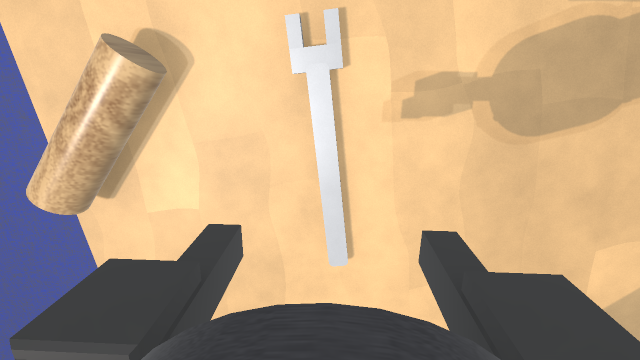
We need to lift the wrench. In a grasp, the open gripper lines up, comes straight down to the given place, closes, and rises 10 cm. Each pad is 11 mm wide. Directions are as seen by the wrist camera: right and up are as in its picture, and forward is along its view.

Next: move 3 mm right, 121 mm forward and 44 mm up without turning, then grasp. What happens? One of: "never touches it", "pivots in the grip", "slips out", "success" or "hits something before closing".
success

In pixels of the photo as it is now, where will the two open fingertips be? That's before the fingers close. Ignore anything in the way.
(290, 143) and (368, 145)

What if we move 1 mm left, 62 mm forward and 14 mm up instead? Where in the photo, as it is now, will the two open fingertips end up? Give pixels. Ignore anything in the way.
(270, 188) and (378, 191)

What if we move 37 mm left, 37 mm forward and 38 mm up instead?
(177, 135) and (304, 138)

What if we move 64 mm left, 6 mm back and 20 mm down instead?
(23, 309) and (206, 317)

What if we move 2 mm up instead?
(243, 231) and (419, 236)

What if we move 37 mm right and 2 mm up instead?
(361, 232) and (539, 238)

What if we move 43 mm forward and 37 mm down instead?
(266, 302) and (388, 307)

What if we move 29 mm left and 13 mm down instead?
(152, 279) and (326, 286)

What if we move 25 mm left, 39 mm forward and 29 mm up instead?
(208, 155) and (333, 158)
